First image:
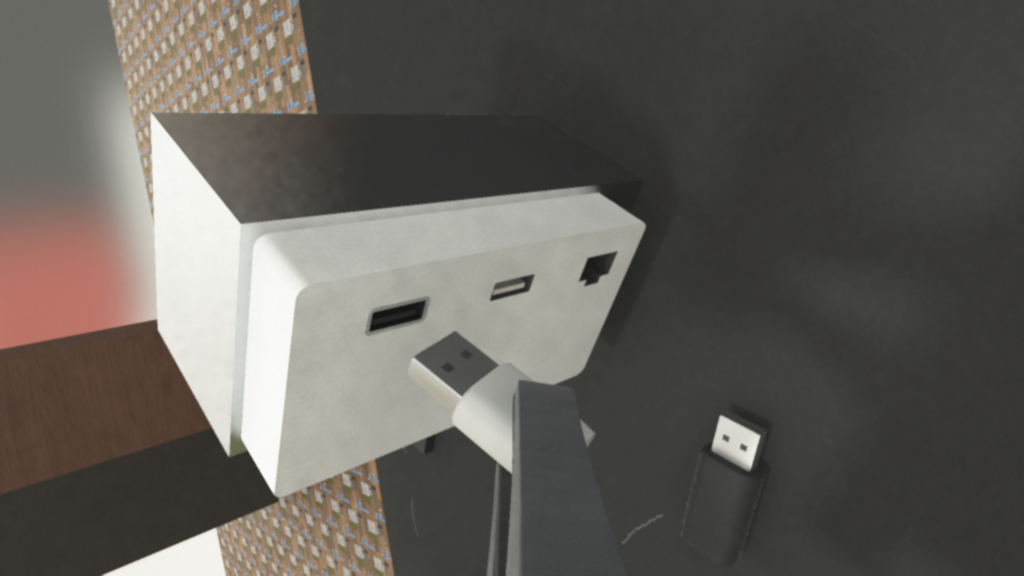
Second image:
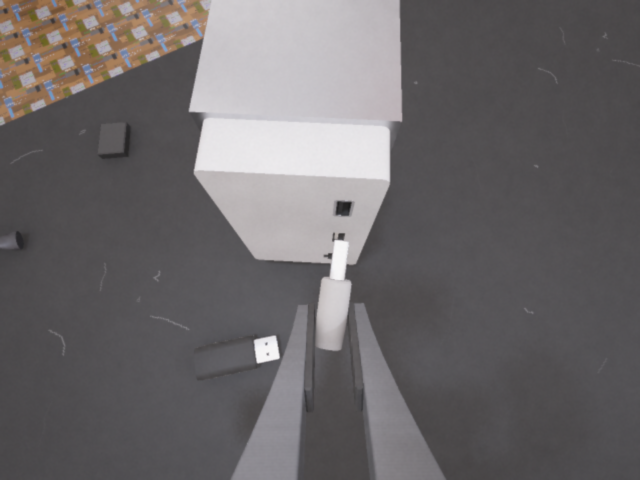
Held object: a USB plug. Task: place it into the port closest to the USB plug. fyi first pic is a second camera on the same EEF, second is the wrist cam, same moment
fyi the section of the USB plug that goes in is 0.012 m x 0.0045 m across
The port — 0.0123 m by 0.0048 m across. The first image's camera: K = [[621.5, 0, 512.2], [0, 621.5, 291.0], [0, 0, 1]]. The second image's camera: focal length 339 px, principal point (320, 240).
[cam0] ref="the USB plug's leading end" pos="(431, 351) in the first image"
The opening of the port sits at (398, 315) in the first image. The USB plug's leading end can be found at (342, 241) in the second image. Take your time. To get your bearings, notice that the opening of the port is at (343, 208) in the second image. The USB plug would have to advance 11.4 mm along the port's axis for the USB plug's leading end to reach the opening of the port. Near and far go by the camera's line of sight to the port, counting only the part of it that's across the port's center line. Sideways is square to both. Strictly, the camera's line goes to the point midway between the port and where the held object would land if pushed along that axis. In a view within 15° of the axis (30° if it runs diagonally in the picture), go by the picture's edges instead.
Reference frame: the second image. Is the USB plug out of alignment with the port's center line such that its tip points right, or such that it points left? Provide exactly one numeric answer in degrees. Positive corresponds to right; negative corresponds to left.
6
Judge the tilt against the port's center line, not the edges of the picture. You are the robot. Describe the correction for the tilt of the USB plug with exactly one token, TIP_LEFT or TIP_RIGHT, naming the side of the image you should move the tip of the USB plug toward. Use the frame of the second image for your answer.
TIP_LEFT
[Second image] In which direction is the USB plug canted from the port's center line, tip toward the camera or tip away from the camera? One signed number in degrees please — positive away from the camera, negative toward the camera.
-14
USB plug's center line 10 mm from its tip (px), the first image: (471, 383)
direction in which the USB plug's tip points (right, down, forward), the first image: [-0.77, -0.56, 0.31]
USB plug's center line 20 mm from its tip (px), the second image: (333, 304)
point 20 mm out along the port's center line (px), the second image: (341, 268)
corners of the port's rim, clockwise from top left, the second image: (336, 200), (352, 201), (348, 216), (335, 215)
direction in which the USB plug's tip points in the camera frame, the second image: [0.14, -0.99, 0.06]
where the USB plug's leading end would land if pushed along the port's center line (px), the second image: (343, 208)
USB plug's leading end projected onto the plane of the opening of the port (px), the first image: (398, 315)
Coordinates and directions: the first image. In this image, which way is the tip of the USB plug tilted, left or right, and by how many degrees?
Left, 7 degrees
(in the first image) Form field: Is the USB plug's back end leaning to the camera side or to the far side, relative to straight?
The back end leans 13° to the far side.
